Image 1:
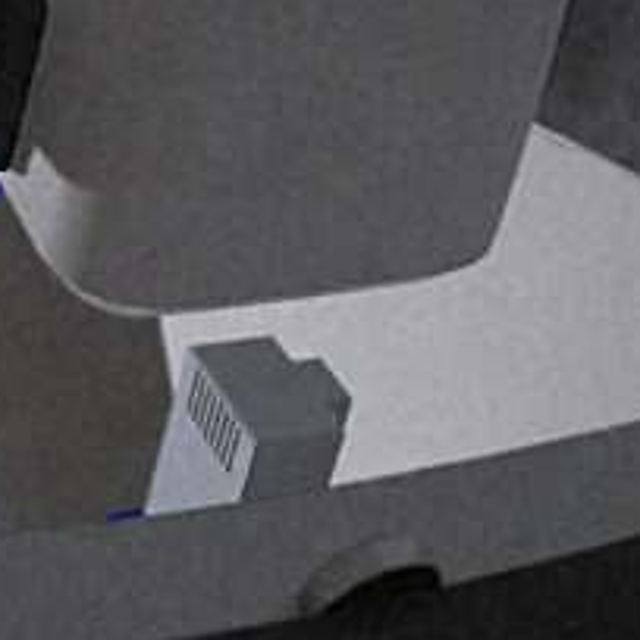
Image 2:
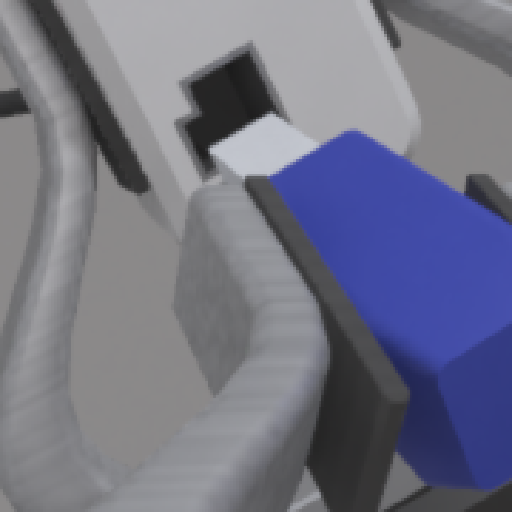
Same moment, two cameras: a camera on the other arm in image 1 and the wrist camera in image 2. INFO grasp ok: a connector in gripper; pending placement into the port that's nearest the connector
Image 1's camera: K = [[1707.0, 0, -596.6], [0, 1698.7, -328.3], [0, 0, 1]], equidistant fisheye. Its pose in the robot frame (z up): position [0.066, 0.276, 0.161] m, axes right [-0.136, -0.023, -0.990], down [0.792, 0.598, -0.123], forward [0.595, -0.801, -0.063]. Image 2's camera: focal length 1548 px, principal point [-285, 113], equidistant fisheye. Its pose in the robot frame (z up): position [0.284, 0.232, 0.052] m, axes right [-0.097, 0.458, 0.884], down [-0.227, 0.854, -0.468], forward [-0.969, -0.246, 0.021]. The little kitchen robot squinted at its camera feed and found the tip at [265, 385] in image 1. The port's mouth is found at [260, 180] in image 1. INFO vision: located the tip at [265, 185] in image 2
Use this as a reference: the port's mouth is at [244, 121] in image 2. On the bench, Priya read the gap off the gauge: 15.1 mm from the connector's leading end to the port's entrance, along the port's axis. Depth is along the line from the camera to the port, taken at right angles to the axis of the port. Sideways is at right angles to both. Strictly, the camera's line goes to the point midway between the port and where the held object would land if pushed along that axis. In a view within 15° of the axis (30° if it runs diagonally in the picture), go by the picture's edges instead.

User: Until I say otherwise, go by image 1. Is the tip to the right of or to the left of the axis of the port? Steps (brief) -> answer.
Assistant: Tip at [265, 385], port at [260, 180]
Gap along the axis ≈ 15.1 mm
Pushed straight in, it lands at [325, 190]
Its miss has a component of 65.8 px right
Scale that way ≈ 15.9 px/mm
Offset = 65.8 / 15.9 = 4.1 mm
=> right
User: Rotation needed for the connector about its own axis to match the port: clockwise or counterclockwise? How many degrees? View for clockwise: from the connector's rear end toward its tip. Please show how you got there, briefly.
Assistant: Across its tip, its midline runs from [205, 393] to [323, 377]
Matched to the port, that would run from [205, 394] to [323, 376]
So it's rolled about 1° counterclockwise
=> clockwise, 1°
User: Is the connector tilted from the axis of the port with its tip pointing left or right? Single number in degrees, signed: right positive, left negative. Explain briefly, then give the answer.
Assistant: Tip at [265, 385]
10 mm back along its center line: [231, 505]
If it were straight, that would be at [226, 498]
The difference has a component of 7.0 px right
At about 14.2 px/mm, that's 7.0 / 14.2 = 0.5 mm
Its rear end leans asin(0.5 / 10) = 3° that way, so its tip points left
=> -3
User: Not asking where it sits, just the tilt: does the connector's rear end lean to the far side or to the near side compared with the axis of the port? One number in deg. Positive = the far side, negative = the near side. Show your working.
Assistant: Tip at [265, 385]
10 mm back along its center line: [231, 505]
If it were straight, that would be at [226, 498]
The difference has a component of 5.7 px to the near side
At about 9.54 px/mm, that's 5.7 / 9.54 = 0.6 mm
Its rear end leans asin(0.6 / 10) = 3° that way, so its tip points to the far side
=> -3
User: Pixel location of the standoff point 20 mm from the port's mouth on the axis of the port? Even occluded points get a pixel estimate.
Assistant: [186, 431]
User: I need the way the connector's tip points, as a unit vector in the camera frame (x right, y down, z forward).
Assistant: [0.00, -0.98, -0.20]
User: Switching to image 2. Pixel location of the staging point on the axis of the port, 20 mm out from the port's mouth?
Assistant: [309, 156]
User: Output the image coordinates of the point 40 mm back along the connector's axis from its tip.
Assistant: [455, 343]
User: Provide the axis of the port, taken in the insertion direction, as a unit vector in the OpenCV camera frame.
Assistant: [0.04, -0.15, 0.99]
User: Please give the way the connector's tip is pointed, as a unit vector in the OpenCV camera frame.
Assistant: [0.01, -0.22, 0.98]
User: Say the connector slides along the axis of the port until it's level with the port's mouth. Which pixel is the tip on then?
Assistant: [219, 155]
